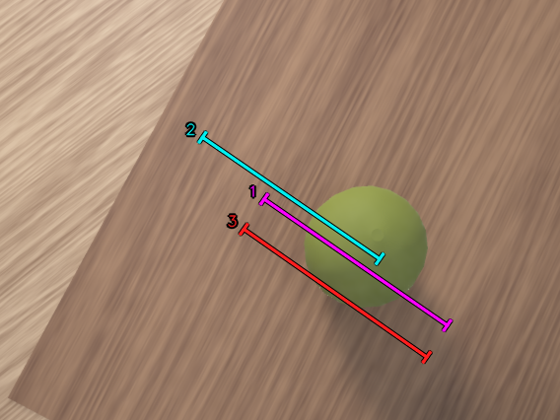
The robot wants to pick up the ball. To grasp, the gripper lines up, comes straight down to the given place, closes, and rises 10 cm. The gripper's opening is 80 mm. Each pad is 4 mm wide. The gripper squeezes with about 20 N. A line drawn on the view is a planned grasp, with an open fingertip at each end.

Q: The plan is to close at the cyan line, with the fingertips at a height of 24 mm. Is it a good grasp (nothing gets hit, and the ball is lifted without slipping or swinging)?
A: No
